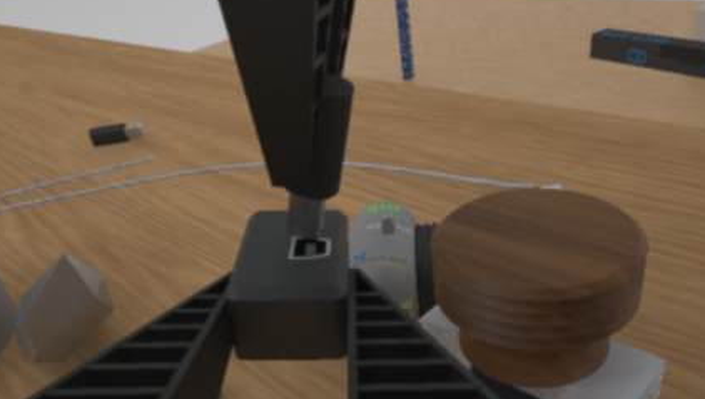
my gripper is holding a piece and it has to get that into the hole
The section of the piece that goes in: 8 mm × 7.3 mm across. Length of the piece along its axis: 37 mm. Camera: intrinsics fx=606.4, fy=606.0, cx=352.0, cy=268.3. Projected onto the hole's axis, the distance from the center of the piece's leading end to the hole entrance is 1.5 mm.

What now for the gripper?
Tilt the piece's back end 8° left and 9° farther from the camera, pivoting on its tip. Roll it 10° counterclockwise, as seen from its back end. Move the piece 0.9 mm right and 6.4 mm closer to the camera. Then guide it straight in.
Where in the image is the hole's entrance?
(310, 247)
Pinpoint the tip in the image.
(305, 228)
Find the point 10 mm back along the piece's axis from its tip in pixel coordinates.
(309, 193)
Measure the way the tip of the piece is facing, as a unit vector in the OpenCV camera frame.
[-0.14, 0.75, 0.65]
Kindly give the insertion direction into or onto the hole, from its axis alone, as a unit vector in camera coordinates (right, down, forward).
[0.01, 0.84, 0.54]
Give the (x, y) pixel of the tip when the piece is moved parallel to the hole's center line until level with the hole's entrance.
(305, 234)
